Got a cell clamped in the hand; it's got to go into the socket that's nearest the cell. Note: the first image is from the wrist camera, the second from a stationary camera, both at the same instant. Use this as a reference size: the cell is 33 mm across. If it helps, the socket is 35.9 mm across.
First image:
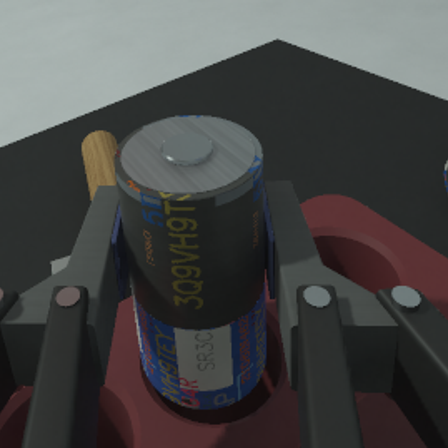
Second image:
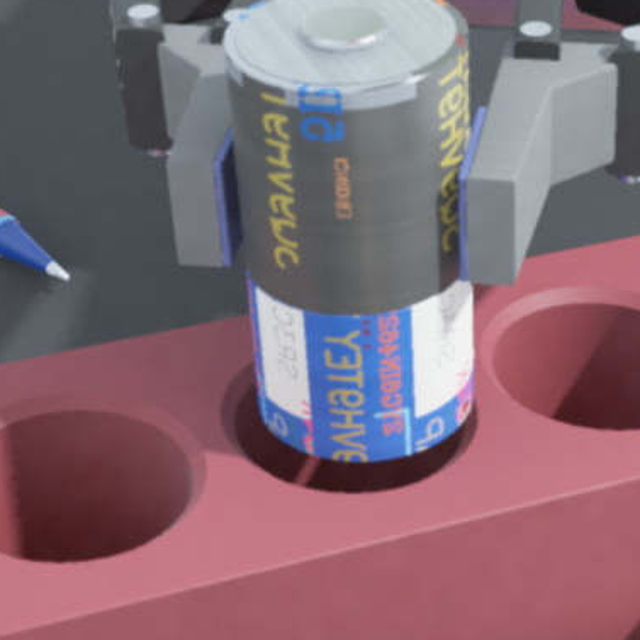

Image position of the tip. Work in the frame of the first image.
[202, 347]

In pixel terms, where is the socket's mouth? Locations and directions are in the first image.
[212, 350]

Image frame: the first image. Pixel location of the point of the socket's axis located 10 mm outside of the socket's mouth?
[207, 322]

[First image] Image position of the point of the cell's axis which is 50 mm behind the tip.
[190, 191]

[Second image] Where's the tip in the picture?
[366, 396]

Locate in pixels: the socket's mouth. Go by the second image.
[349, 411]

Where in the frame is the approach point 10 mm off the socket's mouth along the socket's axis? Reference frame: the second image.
[350, 358]

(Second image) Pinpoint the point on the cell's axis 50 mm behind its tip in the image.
[349, 105]

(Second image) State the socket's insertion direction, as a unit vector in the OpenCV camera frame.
[-0.04, 0.77, 0.64]

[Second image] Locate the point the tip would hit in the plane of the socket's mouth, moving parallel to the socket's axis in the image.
[365, 409]

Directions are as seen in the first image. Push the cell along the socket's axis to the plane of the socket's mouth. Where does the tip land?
[203, 354]

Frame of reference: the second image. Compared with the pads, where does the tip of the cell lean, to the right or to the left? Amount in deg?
0 deg

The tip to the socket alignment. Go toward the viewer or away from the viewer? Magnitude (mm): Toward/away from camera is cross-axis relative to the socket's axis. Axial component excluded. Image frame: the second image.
Toward, 0.7 mm

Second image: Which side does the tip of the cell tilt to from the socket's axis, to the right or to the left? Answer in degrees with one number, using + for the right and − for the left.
4

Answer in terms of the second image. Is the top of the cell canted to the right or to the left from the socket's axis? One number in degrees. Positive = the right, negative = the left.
-4

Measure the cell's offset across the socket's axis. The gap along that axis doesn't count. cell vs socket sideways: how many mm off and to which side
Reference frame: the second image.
2.5 mm, right

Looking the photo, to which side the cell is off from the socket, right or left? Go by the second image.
Right
